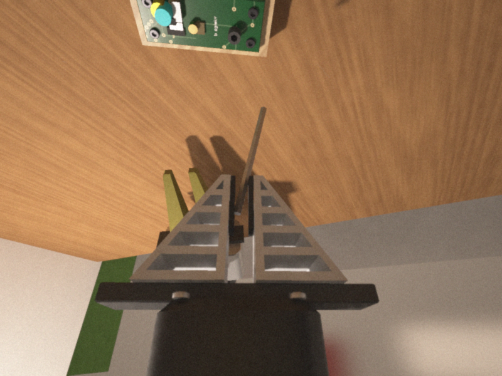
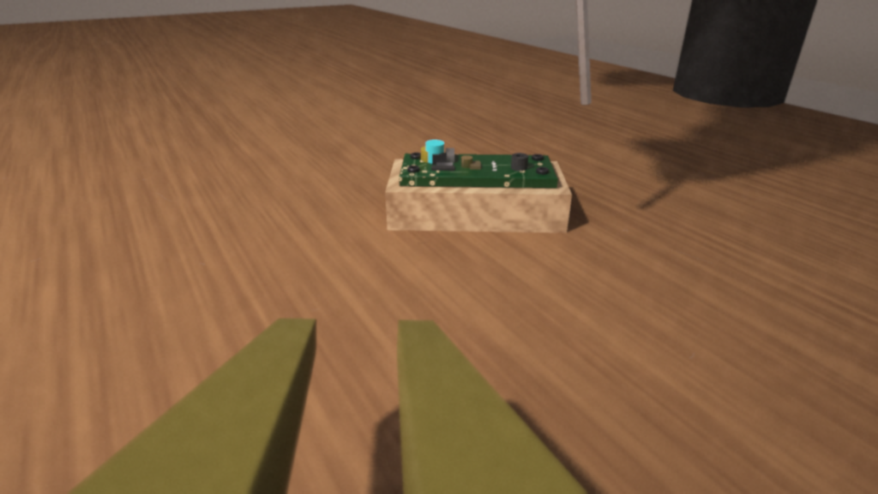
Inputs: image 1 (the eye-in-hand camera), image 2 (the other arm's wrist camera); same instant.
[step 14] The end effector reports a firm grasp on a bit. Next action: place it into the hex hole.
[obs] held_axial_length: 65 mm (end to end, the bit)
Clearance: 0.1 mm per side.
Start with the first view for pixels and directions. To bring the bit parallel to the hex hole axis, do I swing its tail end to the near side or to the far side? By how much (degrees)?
Far side, 2 degrees
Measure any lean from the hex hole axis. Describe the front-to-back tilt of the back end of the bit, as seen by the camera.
Leaning toward the camera
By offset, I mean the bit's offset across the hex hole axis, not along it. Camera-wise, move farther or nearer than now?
Nearer
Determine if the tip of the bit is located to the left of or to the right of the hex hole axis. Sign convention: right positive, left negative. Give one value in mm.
17.2
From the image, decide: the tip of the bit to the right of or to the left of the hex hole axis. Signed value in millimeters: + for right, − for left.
17.2
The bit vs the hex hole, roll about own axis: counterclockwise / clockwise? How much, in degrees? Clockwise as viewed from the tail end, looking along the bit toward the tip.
Hard to tell from this view: somewhere between 10 degrees clockwise and 24 degrees counterclockwise. A closer look or another angle would help.
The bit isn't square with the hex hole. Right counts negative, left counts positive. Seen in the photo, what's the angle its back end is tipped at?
10°
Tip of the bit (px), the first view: [263, 108]
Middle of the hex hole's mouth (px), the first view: [234, 38]
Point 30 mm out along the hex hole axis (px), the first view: [230, 74]
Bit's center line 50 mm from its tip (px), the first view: [244, 183]
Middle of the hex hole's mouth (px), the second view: [520, 155]
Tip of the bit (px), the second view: [586, 103]
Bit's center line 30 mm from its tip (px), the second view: [581, 9]
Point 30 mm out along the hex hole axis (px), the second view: [526, 79]
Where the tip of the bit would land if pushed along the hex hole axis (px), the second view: [575, 176]
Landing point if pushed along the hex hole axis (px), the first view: [263, 77]
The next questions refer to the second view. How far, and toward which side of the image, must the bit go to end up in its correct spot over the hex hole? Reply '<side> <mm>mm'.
left 21.9mm
